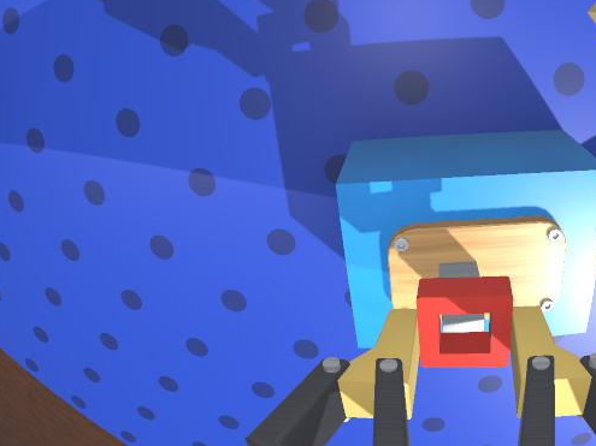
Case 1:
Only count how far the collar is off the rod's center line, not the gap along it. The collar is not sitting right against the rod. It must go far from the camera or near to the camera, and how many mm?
Far from the camera, by 6 mm.

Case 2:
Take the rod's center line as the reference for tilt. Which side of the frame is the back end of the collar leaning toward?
Left
